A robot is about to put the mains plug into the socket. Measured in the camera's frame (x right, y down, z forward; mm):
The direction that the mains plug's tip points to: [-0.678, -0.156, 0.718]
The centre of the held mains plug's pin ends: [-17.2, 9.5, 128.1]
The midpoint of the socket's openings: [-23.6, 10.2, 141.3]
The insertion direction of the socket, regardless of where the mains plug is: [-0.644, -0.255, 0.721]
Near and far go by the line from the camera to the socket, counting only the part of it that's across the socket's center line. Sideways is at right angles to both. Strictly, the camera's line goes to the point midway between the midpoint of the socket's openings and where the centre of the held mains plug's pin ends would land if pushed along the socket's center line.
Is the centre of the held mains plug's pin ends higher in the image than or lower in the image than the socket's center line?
Higher
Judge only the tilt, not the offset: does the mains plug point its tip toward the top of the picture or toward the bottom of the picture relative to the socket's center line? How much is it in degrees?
6 degrees down
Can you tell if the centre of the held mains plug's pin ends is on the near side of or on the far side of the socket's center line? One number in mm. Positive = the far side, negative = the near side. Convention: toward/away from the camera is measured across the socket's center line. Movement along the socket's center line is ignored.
-6
